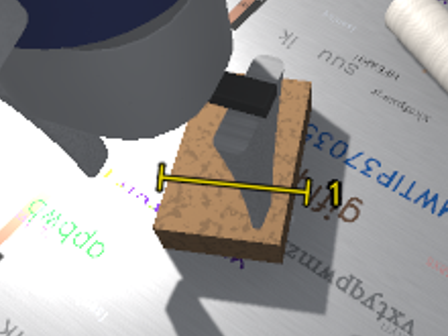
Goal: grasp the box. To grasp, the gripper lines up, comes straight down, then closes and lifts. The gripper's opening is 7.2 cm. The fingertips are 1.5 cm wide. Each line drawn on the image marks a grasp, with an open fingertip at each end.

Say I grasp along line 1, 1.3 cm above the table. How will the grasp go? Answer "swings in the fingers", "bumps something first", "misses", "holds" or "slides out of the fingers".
holds
